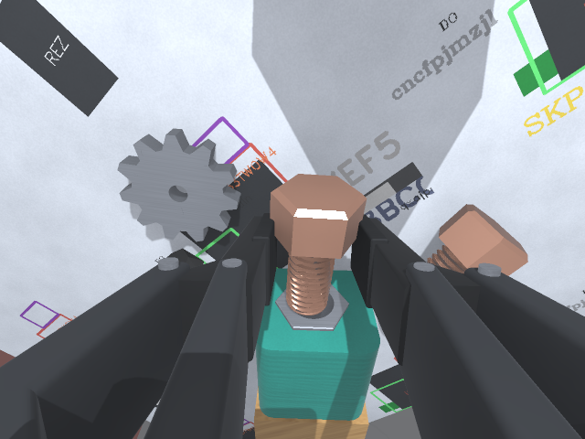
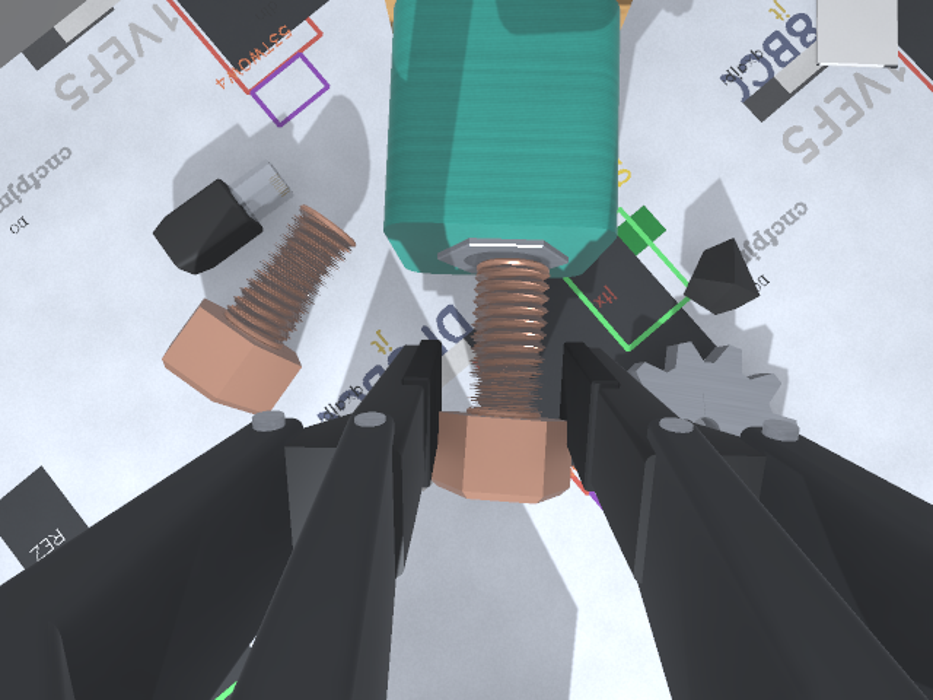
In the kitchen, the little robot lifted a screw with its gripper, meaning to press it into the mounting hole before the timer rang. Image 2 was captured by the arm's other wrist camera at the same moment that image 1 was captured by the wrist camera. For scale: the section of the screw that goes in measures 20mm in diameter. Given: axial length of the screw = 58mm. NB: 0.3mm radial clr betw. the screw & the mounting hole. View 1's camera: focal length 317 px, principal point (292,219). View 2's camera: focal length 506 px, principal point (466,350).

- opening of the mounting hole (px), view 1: (312,301)
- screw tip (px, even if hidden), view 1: (306,299)
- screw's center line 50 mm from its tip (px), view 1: (317,209)
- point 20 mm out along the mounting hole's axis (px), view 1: (314,269)
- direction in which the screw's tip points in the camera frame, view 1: [-0.06, 0.83, 0.55]
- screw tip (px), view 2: (512,267)
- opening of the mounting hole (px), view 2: (502,261)
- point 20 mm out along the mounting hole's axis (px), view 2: (500,336)
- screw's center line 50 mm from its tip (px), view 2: (500,459)
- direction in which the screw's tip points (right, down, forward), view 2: [0.07, -0.99, 0.09]
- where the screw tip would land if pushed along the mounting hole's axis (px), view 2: (512,261)
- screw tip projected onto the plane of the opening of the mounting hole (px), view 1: (306,302)
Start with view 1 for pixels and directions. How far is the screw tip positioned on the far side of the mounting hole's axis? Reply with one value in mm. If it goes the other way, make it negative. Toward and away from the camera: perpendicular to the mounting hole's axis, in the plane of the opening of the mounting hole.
-1
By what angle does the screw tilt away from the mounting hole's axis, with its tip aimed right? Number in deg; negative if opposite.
-2
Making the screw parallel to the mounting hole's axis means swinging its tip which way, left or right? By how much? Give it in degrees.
right, 2°
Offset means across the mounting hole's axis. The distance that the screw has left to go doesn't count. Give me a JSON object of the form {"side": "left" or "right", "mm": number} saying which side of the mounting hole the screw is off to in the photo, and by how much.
{"side": "left", "mm": 3}
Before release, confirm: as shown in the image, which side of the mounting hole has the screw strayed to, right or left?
Left
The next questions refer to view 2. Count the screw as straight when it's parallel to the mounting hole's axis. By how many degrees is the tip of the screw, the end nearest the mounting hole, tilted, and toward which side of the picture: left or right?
2° to the right
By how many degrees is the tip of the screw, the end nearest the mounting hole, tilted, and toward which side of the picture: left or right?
2° to the right
